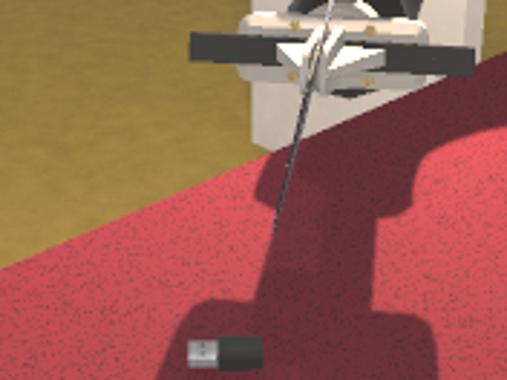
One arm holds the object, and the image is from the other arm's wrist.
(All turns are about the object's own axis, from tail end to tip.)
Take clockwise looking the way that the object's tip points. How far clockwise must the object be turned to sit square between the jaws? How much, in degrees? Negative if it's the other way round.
11

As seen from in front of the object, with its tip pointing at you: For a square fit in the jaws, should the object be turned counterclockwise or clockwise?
Counterclockwise

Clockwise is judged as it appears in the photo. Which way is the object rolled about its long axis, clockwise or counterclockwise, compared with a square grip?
Clockwise

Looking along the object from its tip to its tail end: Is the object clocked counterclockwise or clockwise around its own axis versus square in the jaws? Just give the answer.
Clockwise
